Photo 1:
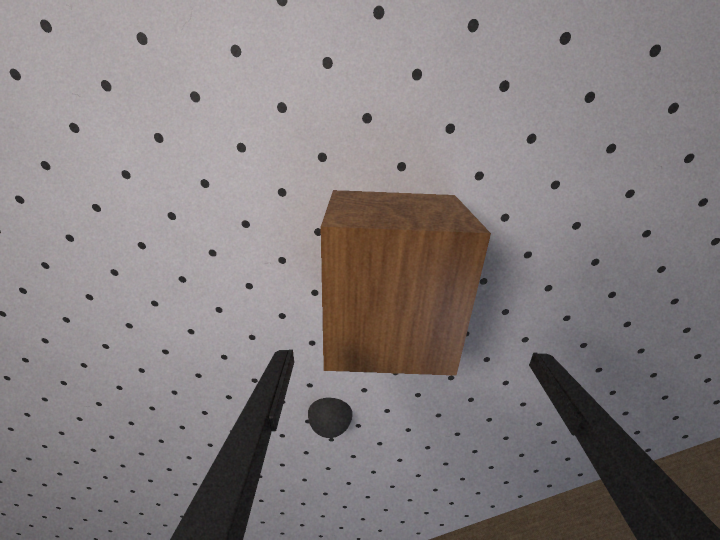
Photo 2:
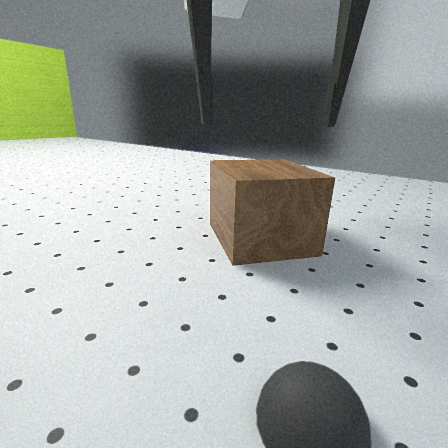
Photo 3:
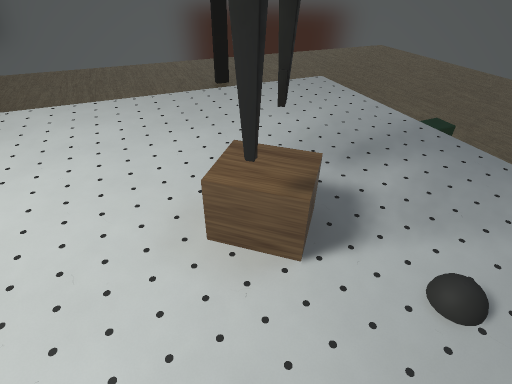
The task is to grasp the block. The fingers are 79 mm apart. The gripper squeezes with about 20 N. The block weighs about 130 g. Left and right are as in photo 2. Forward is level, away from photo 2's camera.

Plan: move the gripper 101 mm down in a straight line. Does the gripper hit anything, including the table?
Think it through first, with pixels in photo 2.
Path of the gripper's tip: (271, 125) to (260, 264)
Height above the table: 79 mm to -22 mm
After 80 mm, a finger hits the table at (308, 233).
Answer: Yes.
